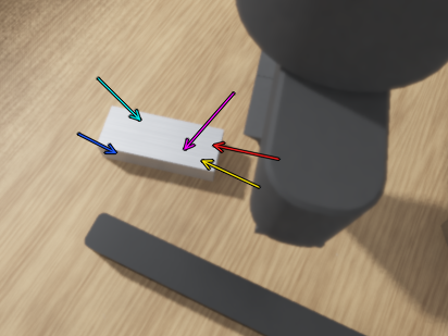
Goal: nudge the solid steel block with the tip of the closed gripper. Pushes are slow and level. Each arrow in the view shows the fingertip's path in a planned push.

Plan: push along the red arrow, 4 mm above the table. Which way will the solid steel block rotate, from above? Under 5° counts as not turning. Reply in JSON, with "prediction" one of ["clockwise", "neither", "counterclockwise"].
{"prediction": "neither"}
